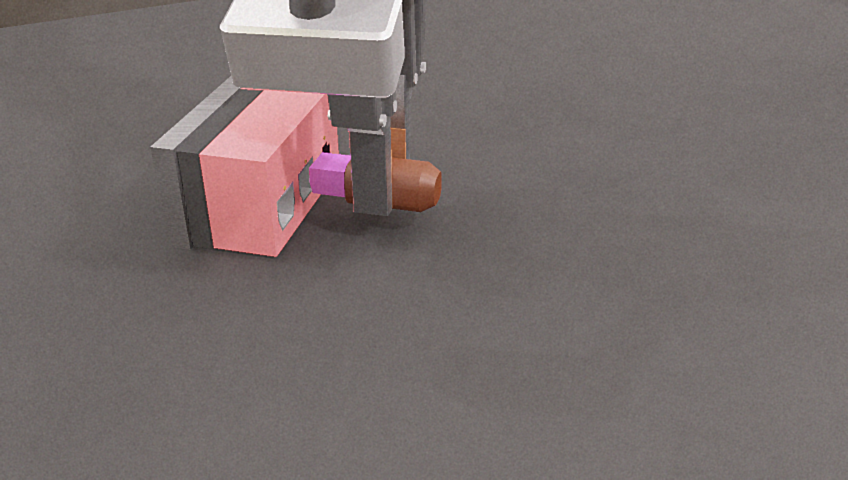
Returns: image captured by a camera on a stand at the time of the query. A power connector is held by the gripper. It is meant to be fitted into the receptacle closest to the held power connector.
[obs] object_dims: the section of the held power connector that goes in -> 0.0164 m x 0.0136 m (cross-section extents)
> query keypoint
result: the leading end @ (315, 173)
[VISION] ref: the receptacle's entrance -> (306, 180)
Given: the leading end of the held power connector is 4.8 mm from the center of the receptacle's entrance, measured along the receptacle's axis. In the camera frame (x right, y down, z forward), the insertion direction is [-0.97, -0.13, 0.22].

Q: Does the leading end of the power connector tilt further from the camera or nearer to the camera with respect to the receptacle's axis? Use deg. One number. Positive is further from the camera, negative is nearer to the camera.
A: 0
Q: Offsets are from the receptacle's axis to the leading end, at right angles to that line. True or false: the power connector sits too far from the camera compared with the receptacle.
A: False
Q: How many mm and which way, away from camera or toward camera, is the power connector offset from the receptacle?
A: 2.4 mm toward the camera.
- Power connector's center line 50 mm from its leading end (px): (424, 186)
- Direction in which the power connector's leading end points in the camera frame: [-0.97, -0.13, 0.22]
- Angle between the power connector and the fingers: 90°
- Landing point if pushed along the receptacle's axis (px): (305, 172)
